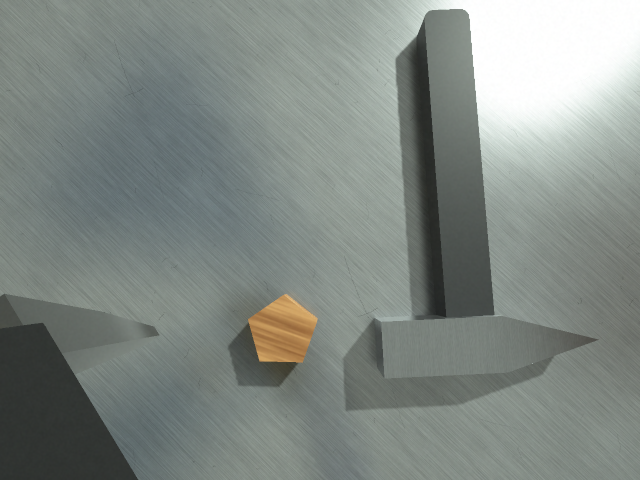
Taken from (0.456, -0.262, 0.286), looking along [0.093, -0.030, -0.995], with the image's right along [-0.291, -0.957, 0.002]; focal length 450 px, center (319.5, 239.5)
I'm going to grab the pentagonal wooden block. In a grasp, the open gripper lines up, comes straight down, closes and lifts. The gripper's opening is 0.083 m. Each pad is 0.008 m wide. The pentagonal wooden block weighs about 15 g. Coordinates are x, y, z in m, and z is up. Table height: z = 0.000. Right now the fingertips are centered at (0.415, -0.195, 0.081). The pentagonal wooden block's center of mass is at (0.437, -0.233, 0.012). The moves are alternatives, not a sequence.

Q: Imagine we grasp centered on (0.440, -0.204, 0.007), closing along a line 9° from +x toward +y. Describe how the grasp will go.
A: The fingers miss it, and close on air.

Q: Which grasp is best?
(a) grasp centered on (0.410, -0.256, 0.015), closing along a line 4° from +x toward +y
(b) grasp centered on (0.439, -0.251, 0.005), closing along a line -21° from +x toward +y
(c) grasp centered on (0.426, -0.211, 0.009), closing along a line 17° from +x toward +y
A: (b)

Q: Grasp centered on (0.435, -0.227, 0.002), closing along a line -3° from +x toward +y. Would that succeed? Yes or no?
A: Yes

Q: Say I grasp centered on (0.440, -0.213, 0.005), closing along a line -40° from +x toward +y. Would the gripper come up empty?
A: Yes

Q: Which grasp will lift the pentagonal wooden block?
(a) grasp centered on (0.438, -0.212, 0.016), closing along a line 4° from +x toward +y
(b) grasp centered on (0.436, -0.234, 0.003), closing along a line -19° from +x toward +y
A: (b)

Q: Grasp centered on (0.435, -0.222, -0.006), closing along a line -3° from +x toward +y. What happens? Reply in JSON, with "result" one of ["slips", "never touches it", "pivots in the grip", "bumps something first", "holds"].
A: {"result": "bumps something first"}
